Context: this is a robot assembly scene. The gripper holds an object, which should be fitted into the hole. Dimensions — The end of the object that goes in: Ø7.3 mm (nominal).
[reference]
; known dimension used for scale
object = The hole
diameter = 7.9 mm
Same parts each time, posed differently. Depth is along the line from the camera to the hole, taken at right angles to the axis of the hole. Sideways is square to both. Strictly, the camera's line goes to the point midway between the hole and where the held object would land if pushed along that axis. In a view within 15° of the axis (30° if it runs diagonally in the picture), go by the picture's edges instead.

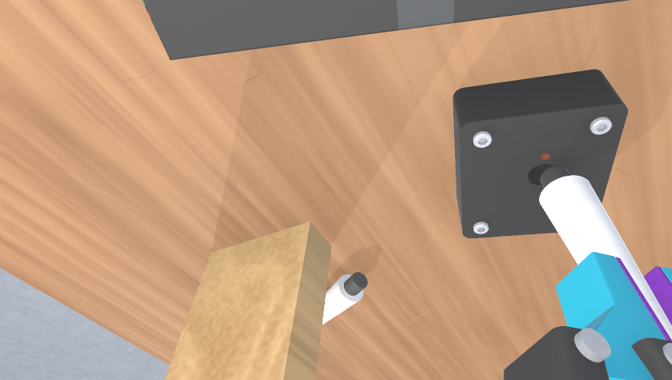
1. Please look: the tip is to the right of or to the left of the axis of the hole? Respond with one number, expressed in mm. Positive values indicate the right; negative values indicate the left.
+2.4

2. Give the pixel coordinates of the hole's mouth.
(542, 174)

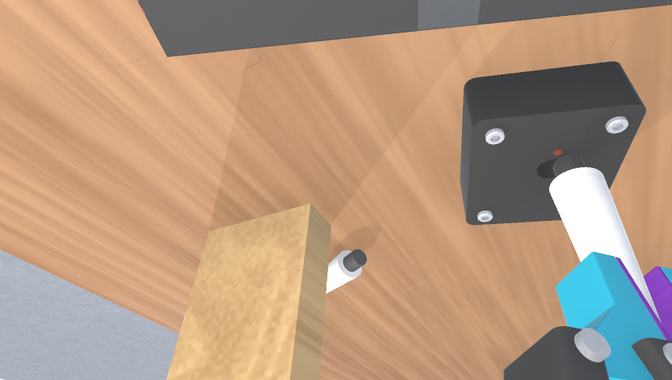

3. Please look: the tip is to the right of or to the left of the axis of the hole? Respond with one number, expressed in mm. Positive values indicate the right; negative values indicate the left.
+3.8

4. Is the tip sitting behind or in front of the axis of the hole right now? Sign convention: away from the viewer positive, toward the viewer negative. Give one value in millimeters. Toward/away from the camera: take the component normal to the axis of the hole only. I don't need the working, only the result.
-0.7

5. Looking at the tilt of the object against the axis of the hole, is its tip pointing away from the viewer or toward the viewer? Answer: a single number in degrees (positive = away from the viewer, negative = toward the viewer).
+2

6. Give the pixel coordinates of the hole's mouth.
(552, 168)

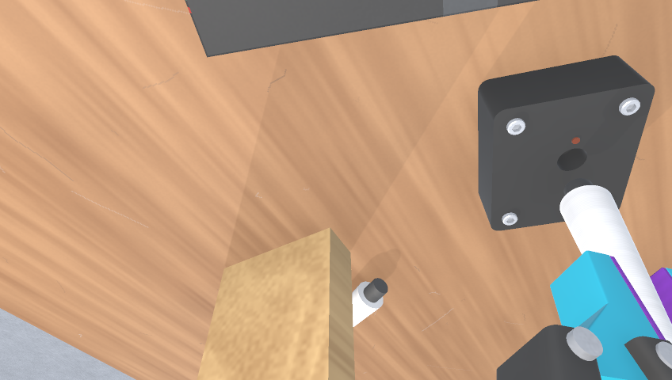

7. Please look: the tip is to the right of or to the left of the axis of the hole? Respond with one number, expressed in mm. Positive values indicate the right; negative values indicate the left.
-2.7

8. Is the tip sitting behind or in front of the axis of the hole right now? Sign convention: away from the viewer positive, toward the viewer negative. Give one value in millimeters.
+4.8

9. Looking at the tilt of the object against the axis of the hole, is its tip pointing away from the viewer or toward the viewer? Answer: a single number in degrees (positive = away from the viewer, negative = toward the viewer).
+11

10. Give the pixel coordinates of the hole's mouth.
(572, 159)

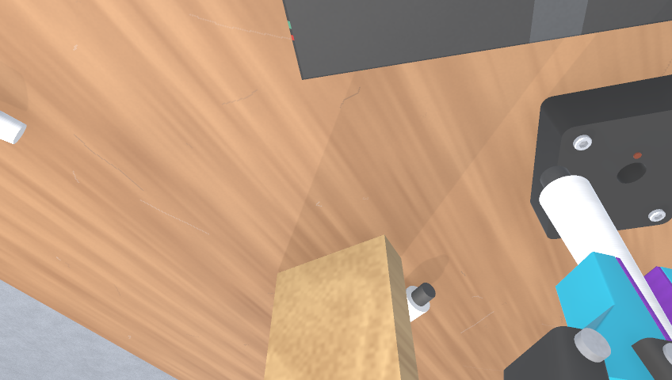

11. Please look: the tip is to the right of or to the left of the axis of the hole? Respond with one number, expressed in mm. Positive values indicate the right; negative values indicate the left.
-16.2

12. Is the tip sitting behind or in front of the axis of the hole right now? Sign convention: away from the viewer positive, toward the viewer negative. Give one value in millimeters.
-22.7

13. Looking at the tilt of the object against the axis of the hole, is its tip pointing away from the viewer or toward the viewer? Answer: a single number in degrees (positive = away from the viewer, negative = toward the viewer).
0

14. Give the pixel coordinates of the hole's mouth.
(631, 173)

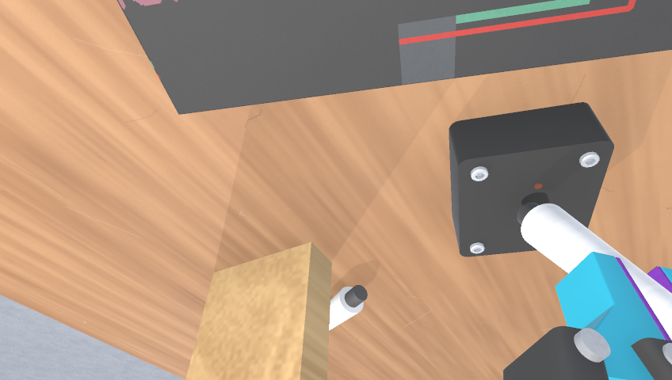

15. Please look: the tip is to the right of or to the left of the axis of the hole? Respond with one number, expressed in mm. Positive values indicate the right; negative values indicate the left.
-2.8

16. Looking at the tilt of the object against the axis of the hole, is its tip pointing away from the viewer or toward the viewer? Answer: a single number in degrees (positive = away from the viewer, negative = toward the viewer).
+19

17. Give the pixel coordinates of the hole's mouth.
(535, 201)

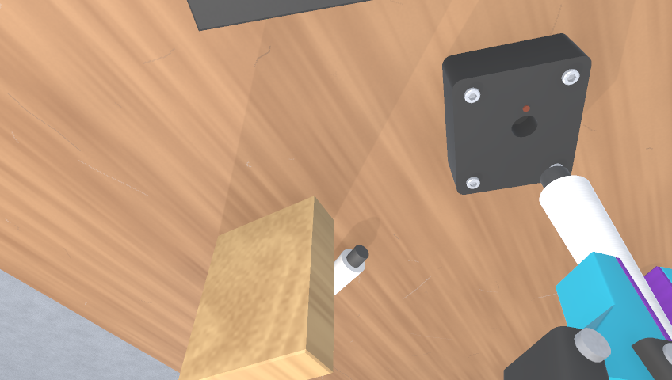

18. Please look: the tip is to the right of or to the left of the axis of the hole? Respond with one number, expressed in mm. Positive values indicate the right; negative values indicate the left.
0.0

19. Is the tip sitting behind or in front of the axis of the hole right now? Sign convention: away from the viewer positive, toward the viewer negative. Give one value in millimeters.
0.0

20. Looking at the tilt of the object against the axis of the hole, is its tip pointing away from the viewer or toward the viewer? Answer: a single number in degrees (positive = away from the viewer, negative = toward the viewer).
0

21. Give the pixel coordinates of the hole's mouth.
(524, 126)
